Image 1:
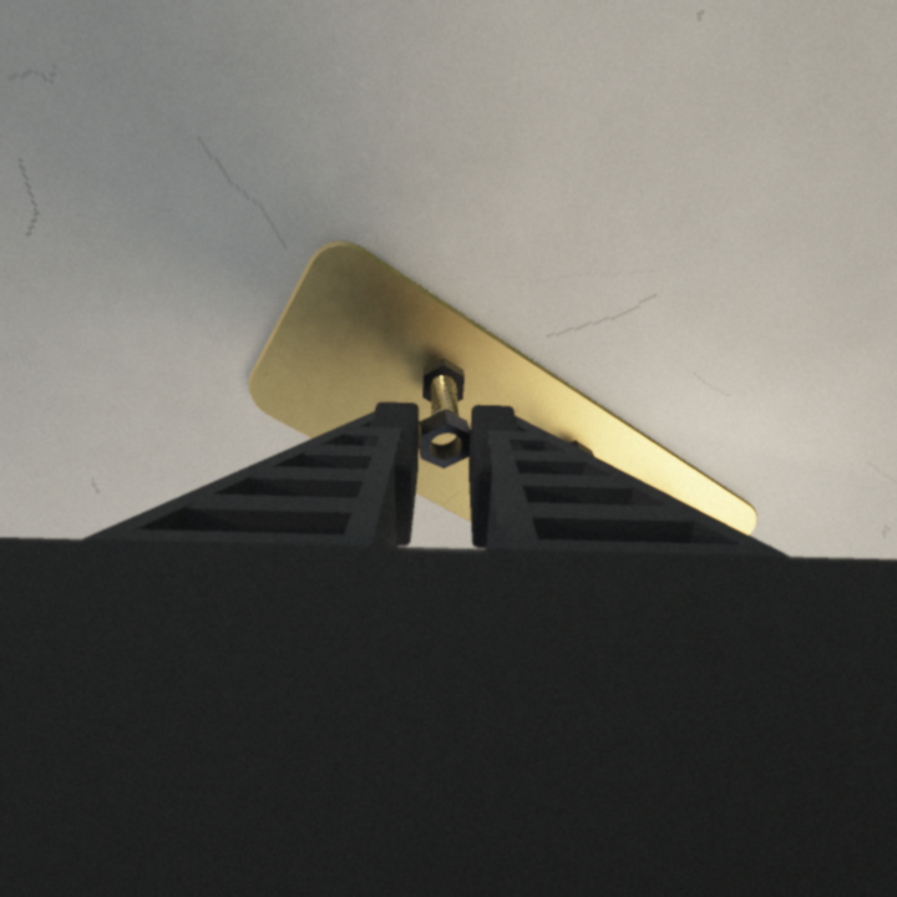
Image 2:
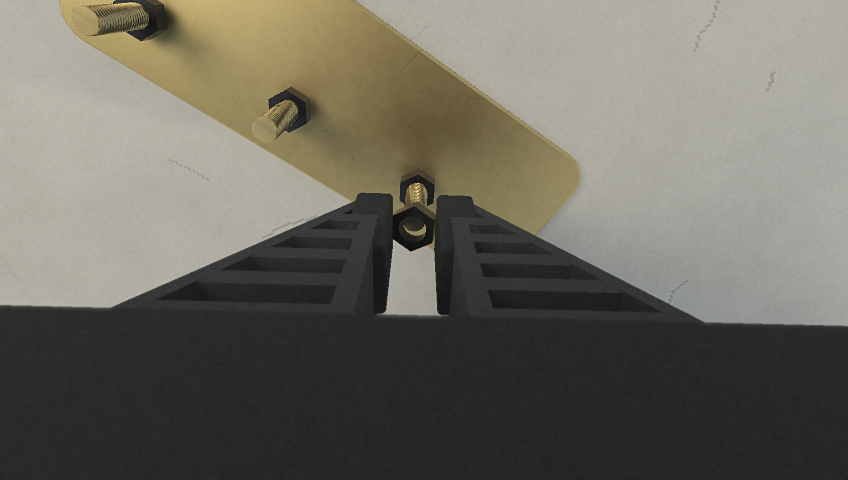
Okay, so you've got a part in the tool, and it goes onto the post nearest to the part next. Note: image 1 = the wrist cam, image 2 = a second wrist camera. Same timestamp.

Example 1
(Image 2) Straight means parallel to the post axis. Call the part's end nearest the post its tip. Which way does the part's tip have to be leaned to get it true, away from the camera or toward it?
Toward
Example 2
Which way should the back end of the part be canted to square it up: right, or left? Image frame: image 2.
It should be canted right.
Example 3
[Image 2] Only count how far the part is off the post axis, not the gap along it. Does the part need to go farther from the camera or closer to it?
Farther from the camera, by 0.9 mm.
